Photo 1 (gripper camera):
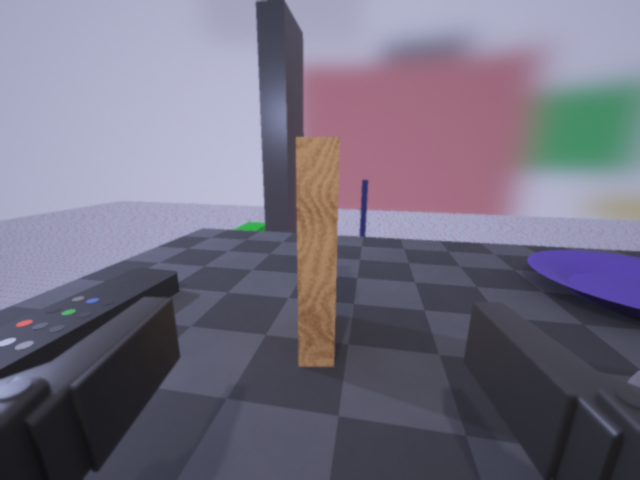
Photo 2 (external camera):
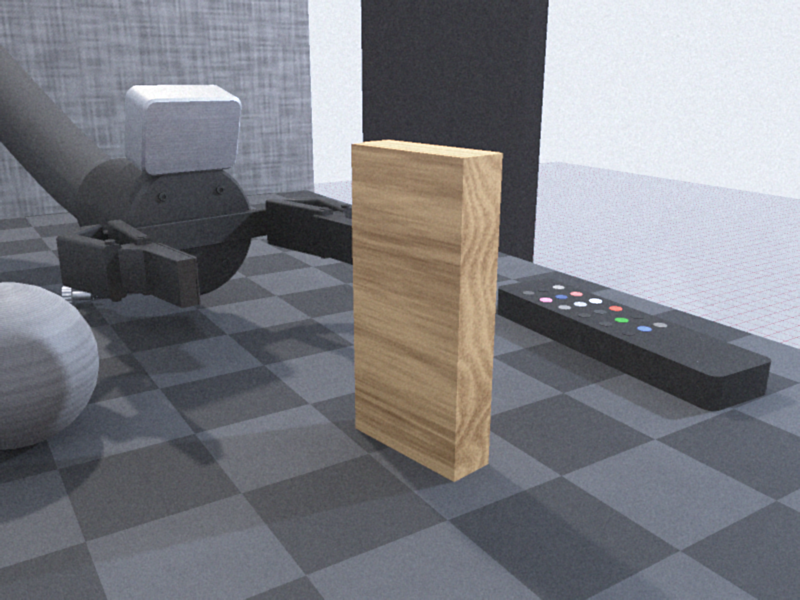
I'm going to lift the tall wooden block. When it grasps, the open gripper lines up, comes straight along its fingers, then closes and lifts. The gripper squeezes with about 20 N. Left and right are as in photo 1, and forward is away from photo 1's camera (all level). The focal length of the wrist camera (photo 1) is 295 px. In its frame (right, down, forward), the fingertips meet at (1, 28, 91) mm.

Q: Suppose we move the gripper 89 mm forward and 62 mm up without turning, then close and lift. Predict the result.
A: It's held firmly, and lifts cleanly.
